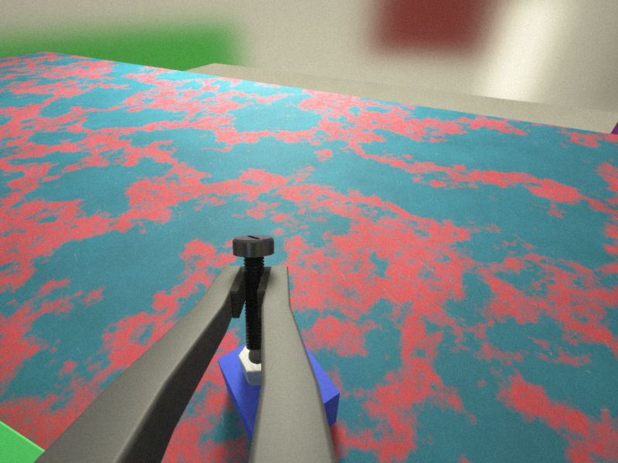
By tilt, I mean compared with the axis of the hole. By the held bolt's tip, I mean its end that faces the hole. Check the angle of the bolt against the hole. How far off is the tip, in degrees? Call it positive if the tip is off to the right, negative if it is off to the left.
-8.0°
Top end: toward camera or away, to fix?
toward
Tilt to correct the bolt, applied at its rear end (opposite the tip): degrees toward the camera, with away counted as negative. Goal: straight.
30.4°
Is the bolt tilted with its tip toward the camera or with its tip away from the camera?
It's tilted 30.4° with its tip toward the camera.
